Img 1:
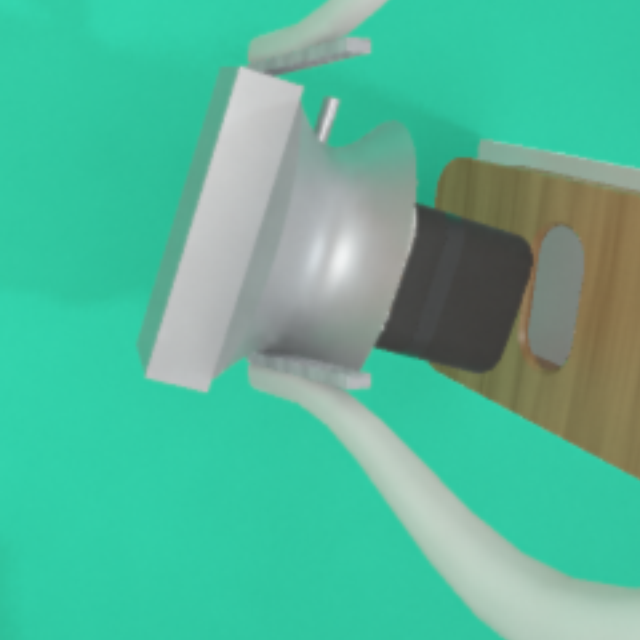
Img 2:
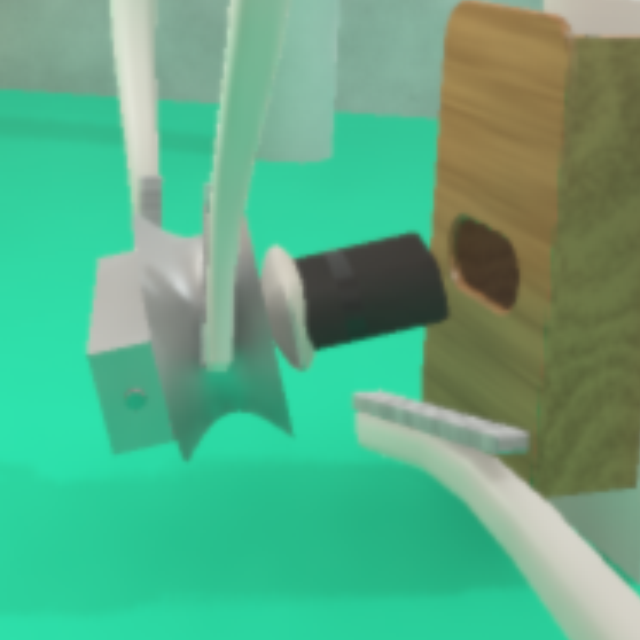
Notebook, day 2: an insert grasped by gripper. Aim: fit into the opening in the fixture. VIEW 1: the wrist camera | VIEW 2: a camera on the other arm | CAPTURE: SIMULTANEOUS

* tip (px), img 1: (503, 306)
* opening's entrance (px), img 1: (550, 298)
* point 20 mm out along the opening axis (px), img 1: (479, 302)
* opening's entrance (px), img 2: (481, 263)
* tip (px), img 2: (432, 274)
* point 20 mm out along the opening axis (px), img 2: (394, 267)
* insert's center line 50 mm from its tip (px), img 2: (197, 327)
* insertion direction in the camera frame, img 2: [0.95, -0.03, 0.31]
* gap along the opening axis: 12.0 mm
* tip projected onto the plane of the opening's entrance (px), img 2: (483, 271)
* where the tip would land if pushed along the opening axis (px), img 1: (544, 303)
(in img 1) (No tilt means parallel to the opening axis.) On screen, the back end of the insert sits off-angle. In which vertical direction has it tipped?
Up
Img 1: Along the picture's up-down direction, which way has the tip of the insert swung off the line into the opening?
Downward
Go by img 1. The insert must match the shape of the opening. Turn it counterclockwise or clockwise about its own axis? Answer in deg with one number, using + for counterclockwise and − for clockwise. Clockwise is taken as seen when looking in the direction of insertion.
1
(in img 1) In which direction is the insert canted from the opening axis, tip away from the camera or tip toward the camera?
toward
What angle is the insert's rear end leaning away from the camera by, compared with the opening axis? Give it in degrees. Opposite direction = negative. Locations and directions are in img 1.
10
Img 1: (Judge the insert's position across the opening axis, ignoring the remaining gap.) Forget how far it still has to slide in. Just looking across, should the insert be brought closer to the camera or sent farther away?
closer
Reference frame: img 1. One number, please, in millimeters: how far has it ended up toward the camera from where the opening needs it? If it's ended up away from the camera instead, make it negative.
-1.9 mm
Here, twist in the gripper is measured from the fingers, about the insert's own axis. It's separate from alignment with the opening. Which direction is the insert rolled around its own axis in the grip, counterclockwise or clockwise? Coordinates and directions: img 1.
clockwise
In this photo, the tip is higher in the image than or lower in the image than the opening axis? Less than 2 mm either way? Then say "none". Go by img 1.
none
